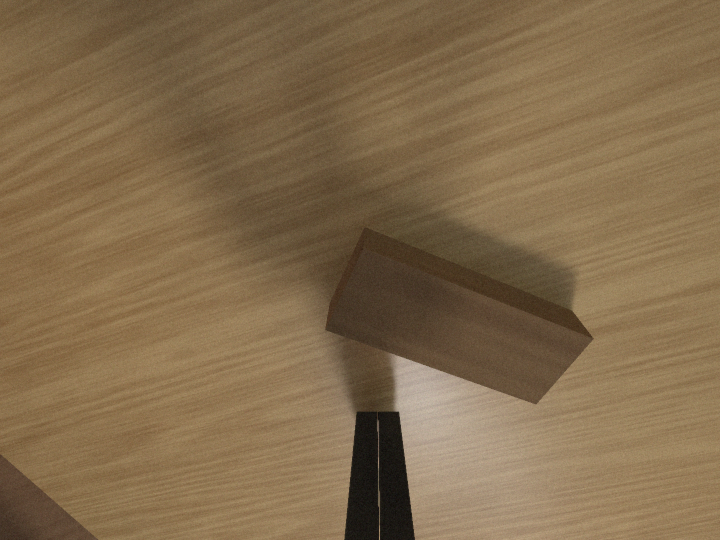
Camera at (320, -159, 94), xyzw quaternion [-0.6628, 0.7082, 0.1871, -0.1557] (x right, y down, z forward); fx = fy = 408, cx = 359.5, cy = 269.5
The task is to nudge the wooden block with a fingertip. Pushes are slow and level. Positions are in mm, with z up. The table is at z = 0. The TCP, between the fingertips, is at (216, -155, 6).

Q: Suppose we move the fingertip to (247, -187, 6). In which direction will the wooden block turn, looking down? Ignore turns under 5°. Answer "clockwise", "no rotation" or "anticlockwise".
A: anticlockwise

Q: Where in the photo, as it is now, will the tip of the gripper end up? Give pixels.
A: (489, 349)

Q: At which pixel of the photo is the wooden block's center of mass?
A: (454, 319)
